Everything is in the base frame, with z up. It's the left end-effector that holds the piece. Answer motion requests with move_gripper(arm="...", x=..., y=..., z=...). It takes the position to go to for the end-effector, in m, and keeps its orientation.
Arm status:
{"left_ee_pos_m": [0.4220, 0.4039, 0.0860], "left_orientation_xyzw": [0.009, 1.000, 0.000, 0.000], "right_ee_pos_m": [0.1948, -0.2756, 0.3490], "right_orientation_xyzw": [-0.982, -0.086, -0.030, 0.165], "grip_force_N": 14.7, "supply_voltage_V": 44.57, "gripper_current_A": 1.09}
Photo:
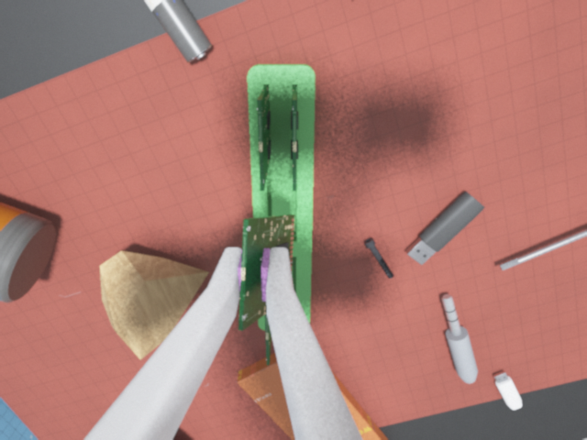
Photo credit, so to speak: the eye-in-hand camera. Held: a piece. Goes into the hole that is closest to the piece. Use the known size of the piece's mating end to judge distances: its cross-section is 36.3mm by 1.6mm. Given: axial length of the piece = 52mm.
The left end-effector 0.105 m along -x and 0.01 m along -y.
move_gripper(arm="left", x=0.3170, y=0.3939, z=0.0860)
